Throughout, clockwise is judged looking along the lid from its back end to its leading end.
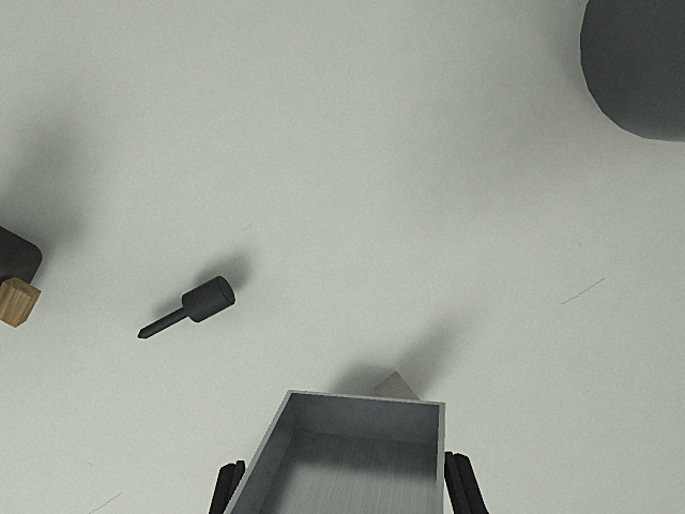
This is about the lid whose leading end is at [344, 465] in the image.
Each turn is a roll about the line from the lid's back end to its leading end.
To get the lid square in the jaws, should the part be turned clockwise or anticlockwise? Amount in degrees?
13° clockwise
